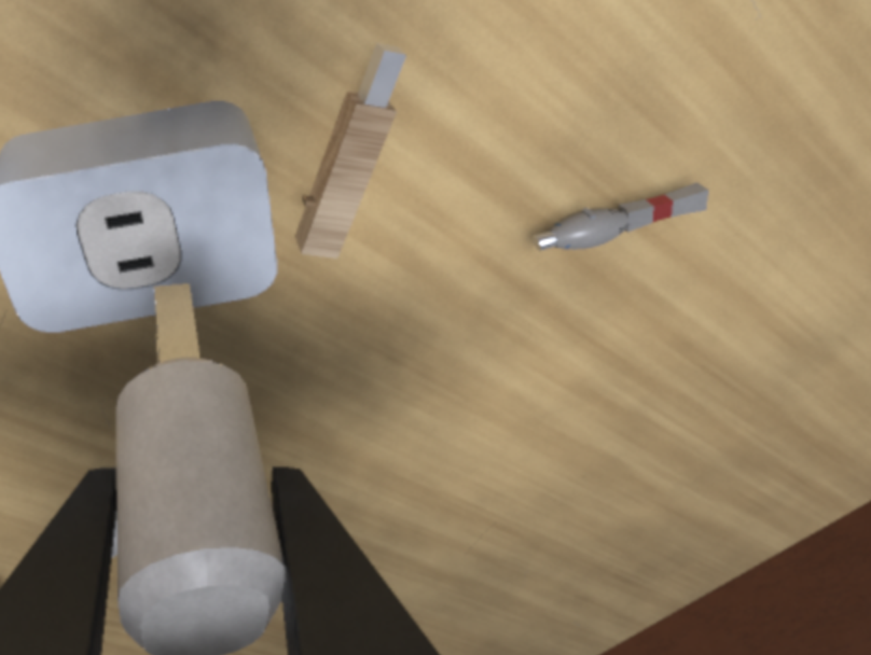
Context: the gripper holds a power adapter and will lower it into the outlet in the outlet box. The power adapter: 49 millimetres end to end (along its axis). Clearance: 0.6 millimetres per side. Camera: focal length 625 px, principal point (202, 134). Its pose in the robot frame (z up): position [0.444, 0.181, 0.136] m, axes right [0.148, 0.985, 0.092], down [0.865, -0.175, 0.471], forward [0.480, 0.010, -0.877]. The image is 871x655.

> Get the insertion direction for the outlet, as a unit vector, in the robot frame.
[0.00, 0.00, -1.00]
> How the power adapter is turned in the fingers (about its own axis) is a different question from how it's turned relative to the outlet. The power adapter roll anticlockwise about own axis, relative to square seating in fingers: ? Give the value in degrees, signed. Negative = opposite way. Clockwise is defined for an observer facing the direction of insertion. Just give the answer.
-1
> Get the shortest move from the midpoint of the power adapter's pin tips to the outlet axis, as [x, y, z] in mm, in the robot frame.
[3.5, -8.9, 0.0]
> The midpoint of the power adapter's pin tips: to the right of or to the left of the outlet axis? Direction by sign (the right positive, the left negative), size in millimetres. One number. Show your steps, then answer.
Tip at (172, 310), outlet at (130, 242)
Gap along the axis ≈ 27.1 mm
Pushed straight in, it lands at (165, 223)
Its miss has a component of 36.4 px to the right
Scale that way ≈ 4.47 px/mm
Offset = 36.4 / 4.47 = 8.1 mm
Answer: 8.1
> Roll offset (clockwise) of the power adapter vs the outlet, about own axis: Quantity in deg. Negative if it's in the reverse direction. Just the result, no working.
9
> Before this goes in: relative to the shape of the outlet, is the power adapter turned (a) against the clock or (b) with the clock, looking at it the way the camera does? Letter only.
b
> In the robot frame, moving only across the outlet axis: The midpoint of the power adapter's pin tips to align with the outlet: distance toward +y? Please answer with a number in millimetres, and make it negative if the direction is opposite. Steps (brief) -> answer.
Move to the right ≈ -8.1 mm, along [0.17, 0.99, 0.00]
Move further from the camera ≈ 4.9 mm, along [0.99, -0.17, 0.00]
y: -8.1 × 0.99 + 4.9 × -0.17 = -8.9 mm
Answer: -8.9
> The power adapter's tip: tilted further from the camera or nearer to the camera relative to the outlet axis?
Nearer
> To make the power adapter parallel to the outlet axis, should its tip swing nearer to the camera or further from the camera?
Further
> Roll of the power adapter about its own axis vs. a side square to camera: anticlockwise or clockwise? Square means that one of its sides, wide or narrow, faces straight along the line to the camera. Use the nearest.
Clockwise
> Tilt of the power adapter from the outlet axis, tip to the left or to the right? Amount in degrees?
Left, 2°
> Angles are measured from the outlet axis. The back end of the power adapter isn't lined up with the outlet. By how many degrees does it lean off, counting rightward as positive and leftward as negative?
+2°
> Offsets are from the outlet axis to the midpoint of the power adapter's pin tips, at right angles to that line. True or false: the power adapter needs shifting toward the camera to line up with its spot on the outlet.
False
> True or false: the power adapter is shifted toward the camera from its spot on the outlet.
True
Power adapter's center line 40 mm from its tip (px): (196, 544)
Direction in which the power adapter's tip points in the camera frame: [-0.12, -0.53, 0.84]
